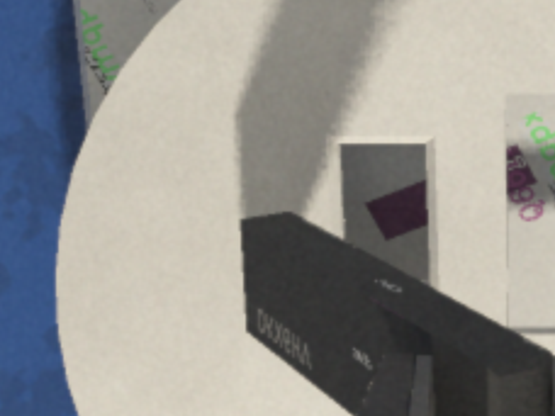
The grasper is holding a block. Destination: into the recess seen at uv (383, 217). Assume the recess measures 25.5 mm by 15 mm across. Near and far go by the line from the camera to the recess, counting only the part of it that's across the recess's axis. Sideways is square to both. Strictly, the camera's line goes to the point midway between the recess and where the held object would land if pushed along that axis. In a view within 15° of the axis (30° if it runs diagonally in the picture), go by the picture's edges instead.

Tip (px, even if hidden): [266, 269]
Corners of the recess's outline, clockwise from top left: [336, 145], [424, 145], [429, 286], [343, 286]
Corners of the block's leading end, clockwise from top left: [243, 222], [282, 216], [288, 315], [249, 323]
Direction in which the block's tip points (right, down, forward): [-0.52, -0.18, 0.83]
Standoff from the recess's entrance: 11 mm
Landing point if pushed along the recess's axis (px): [280, 247]
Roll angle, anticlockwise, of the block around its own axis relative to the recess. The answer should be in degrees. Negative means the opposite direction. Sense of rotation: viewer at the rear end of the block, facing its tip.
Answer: -1
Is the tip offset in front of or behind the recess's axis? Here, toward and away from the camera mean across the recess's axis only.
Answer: Behind
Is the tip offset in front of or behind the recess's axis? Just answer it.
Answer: Behind
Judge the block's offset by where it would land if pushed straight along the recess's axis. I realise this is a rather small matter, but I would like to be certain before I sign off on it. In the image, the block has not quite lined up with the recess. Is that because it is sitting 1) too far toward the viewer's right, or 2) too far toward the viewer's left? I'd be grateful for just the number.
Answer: 2
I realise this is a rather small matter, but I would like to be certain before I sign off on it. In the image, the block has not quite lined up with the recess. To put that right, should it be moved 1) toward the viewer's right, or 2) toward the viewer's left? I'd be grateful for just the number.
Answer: 1
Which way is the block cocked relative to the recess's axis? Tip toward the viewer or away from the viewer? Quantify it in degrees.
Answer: Away, 21 degrees
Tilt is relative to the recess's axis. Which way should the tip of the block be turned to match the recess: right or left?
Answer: Right
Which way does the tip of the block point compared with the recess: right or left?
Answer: Left
